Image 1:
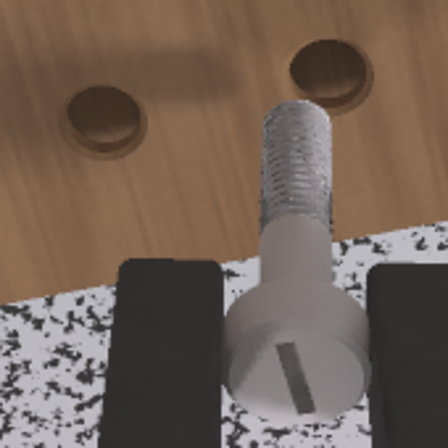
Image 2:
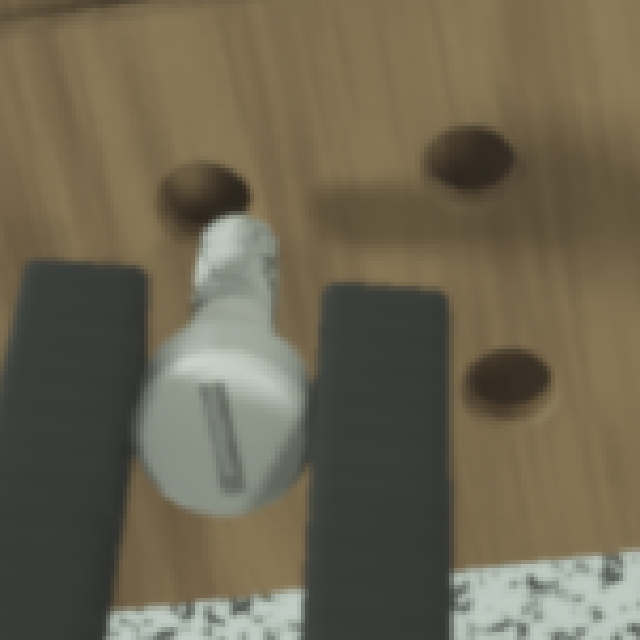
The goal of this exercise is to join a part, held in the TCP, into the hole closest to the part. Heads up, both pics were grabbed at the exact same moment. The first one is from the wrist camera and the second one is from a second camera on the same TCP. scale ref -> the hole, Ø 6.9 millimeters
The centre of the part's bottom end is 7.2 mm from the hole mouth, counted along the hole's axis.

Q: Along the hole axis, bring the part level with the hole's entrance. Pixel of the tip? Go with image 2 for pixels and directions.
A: [244, 199]
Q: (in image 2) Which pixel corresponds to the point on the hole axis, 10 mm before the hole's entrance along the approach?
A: [198, 277]
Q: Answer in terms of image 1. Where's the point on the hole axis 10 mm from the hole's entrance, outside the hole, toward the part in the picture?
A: [330, 132]
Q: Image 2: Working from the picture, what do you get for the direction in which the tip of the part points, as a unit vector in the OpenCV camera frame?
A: [0.03, -0.24, 0.97]
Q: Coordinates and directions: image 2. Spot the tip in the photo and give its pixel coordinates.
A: [239, 250]
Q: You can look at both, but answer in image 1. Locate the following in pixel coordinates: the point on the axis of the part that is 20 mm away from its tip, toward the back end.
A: [296, 285]
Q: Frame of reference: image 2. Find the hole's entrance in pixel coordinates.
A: [207, 205]
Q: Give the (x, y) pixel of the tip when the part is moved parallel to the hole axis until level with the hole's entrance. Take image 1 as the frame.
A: [295, 84]
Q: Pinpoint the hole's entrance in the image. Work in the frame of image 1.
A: [327, 77]
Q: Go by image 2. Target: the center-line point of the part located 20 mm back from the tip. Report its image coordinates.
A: [229, 367]
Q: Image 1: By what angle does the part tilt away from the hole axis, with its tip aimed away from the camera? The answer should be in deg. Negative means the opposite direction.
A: -10
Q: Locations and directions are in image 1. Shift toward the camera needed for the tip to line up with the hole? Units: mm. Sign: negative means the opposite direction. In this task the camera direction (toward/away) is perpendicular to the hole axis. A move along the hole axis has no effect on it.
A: 0.6
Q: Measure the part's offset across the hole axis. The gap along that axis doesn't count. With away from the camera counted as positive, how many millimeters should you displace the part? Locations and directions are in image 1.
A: -0.6 mm
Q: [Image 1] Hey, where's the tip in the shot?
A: [296, 124]
